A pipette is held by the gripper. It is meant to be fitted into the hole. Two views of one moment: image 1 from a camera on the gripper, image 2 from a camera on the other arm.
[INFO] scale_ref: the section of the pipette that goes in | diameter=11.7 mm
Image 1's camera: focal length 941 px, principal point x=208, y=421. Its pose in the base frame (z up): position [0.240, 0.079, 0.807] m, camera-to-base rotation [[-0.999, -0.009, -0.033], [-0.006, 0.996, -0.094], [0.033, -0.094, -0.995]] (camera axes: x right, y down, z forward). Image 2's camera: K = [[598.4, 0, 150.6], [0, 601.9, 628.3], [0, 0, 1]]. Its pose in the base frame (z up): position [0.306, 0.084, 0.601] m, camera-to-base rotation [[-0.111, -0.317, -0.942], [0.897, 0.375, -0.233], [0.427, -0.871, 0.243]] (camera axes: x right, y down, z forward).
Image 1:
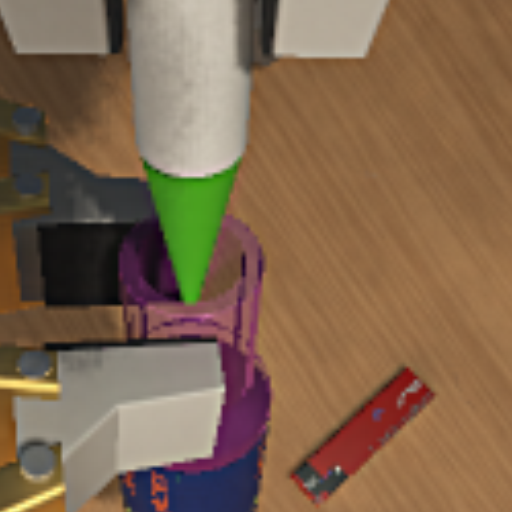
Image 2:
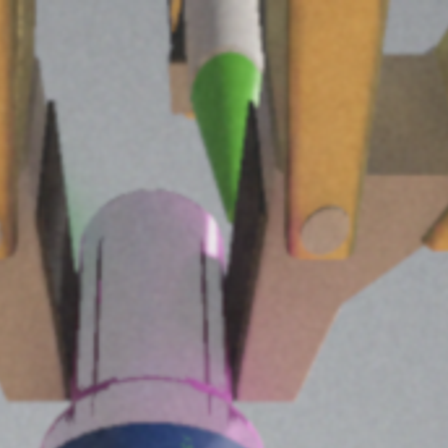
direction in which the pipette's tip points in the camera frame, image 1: [-0.02, 0.52, 0.86]
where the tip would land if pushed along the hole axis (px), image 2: x=235, y=251
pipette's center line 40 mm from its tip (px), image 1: x=191, y=40
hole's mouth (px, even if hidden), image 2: x=151, y=260
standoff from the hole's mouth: 6.8 mm
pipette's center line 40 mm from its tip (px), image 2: x=222, y=42
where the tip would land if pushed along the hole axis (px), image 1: x=190, y=327
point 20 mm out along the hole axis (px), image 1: x=191, y=156

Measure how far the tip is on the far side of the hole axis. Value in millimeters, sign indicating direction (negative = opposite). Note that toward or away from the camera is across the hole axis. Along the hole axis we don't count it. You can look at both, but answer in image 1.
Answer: -12.5

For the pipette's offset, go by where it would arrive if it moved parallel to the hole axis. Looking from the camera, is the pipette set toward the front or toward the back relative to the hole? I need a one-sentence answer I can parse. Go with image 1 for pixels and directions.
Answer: It is set toward the front.
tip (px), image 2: x=233, y=216
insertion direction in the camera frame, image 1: [-0.02, 0.51, 0.86]
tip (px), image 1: x=190, y=297
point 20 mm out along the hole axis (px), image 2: x=151, y=163
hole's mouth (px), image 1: x=191, y=258
